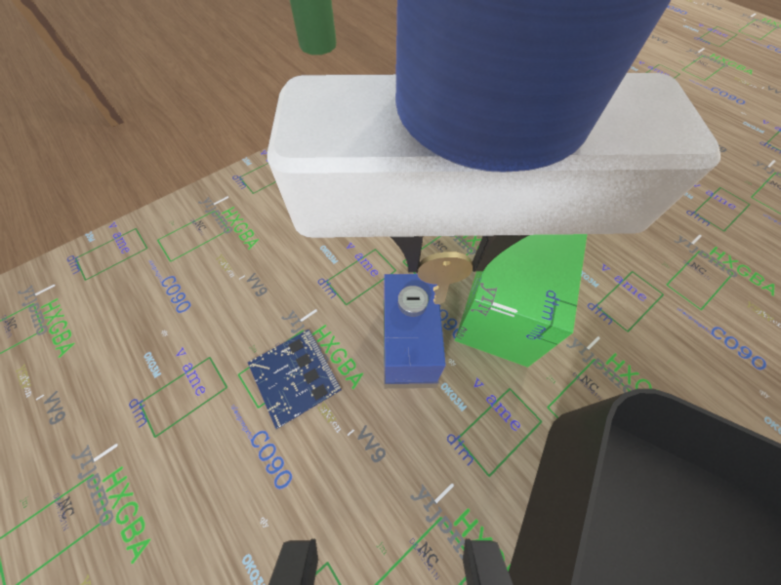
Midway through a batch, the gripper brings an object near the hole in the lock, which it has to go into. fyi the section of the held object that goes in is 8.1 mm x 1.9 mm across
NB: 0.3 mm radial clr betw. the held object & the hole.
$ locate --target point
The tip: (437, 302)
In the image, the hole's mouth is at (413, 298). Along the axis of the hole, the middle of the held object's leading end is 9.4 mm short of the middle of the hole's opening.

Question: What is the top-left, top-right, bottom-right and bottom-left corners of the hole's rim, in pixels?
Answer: (406, 296), (419, 296), (420, 300), (406, 300)

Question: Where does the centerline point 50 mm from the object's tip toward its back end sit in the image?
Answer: (446, 260)

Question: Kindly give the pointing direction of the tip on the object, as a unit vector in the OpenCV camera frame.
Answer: [0.04, 0.44, 0.90]

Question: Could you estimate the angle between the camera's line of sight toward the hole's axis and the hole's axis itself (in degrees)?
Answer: 28°

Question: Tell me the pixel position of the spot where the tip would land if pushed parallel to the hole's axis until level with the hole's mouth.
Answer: (435, 309)

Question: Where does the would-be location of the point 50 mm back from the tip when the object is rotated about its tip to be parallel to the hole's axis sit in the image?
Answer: (450, 256)

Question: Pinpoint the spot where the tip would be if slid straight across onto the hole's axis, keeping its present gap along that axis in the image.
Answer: (414, 291)

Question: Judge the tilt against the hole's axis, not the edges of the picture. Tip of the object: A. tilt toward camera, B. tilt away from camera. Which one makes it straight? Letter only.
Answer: A

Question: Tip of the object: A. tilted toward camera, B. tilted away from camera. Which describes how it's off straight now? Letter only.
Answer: B

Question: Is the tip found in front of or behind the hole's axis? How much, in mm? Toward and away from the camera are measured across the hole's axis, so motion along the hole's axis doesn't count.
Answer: in front, 4.4 mm

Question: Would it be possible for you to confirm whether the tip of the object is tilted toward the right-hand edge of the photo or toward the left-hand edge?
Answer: It is tilted toward the right-hand edge.

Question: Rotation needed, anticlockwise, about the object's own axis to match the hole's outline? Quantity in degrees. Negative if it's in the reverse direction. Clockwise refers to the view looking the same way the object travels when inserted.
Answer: 0

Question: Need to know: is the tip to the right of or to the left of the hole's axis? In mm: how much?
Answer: right, 15.3 mm

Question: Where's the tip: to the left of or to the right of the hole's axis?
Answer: right

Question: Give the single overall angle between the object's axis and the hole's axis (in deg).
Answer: 3°
